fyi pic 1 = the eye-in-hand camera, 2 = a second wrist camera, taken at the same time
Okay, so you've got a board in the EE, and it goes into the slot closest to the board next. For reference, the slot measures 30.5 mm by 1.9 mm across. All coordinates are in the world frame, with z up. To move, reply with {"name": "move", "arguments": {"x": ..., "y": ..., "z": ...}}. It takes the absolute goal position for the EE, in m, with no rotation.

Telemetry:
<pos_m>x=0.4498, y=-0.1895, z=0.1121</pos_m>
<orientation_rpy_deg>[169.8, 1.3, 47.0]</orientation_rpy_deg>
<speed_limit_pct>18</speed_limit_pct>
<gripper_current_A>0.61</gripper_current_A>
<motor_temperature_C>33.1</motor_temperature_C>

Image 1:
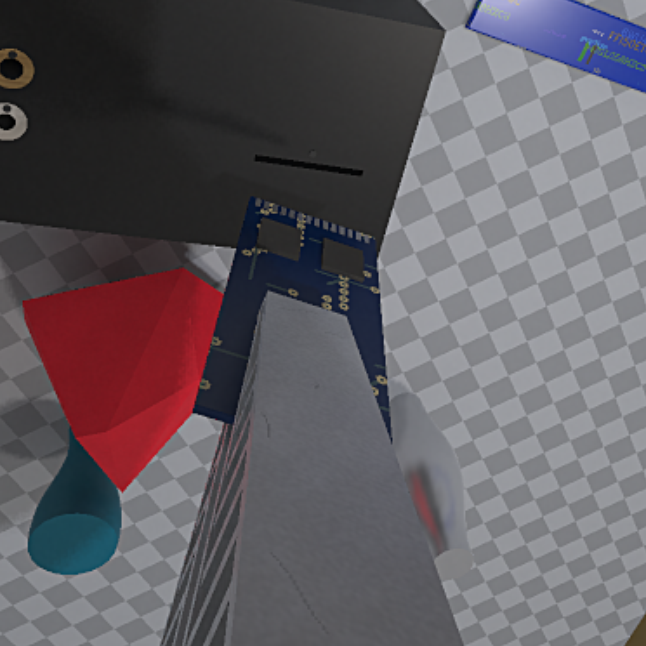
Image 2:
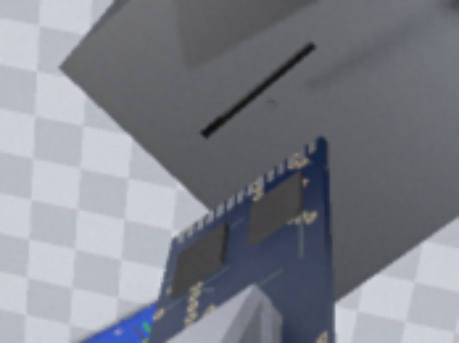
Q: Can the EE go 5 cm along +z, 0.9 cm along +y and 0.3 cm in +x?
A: {"name": "move", "arguments": {"x": 0.4528, "y": -0.1805, "z": 0.1621}}
